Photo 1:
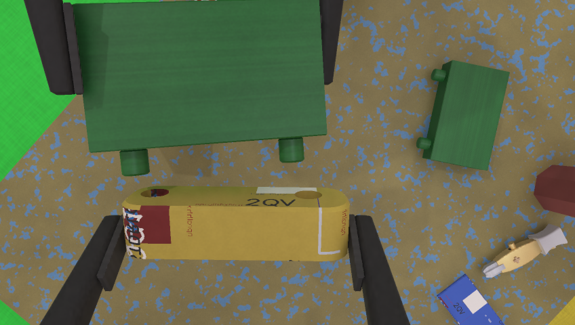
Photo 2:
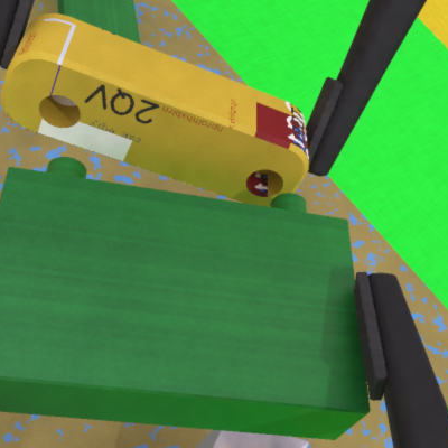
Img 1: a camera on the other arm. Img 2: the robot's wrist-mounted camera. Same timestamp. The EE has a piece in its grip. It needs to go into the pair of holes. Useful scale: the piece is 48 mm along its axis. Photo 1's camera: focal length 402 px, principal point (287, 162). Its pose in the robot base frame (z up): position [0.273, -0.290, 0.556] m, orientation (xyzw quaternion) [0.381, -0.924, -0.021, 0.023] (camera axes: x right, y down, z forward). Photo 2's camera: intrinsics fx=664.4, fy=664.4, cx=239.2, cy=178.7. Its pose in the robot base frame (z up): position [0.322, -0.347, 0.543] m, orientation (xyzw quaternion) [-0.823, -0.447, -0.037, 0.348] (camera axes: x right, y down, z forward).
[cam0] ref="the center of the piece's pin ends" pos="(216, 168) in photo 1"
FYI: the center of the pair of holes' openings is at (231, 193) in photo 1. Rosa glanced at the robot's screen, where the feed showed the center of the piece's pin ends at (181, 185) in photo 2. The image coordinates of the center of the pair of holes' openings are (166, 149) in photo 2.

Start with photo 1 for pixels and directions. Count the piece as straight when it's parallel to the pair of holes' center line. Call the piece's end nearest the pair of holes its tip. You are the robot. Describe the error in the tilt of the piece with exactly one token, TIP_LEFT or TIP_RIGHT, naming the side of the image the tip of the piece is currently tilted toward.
TIP_RIGHT

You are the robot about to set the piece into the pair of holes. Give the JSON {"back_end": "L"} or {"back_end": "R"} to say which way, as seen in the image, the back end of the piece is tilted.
{"back_end": "L"}

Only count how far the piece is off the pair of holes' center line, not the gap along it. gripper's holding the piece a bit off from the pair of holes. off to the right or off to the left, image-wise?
to the left

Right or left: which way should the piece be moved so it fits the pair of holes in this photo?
right

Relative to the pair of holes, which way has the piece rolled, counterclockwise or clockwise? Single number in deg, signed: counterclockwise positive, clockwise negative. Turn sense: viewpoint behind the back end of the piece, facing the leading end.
+10

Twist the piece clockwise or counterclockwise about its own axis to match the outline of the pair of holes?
clockwise

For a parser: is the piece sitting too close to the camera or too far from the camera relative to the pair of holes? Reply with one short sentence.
It is too far from the camera.

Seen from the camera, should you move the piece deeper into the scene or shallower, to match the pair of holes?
Shallower

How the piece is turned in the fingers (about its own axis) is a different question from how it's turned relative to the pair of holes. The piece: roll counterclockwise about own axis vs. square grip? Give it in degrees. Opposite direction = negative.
-16

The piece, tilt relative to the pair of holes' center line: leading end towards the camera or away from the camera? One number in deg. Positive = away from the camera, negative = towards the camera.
-9

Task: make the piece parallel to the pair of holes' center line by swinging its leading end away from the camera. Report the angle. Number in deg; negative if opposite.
+9
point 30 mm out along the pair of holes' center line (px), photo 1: (228, 95)
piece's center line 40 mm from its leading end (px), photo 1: (204, 35)
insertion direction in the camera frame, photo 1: [-0.01, 0.97, 0.24]
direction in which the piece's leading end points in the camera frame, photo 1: [0.07, 0.99, 0.09]
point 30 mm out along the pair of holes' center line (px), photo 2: (151, 254)
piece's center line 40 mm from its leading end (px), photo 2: (168, 366)
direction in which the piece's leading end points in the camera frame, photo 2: [0.00, -0.79, 0.61]
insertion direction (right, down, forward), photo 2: [0.02, -0.68, 0.73]
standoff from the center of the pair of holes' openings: 8 mm
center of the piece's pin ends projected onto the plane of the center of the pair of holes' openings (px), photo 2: (184, 160)
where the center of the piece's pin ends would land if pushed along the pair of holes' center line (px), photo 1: (217, 192)
